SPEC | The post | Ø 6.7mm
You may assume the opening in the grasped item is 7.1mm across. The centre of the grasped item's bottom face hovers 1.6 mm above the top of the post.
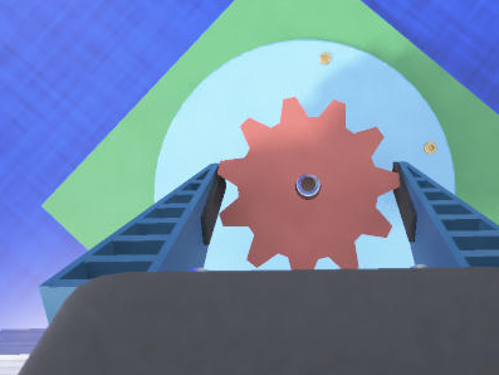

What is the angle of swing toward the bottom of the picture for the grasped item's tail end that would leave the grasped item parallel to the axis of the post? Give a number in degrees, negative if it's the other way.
0

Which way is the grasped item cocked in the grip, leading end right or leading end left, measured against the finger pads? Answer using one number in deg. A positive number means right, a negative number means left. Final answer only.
0

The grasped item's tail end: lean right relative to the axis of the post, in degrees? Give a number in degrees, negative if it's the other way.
0

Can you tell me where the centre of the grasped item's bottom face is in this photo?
[308, 184]

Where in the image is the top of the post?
[308, 183]

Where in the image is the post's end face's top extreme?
[308, 176]

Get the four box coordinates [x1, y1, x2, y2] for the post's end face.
[300, 176, 315, 191]

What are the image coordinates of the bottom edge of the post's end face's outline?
[308, 191]

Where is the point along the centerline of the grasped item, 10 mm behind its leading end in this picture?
[308, 186]

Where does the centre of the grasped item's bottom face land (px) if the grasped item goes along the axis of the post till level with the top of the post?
[308, 184]

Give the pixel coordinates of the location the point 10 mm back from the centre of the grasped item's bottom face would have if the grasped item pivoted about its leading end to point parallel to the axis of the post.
[308, 185]
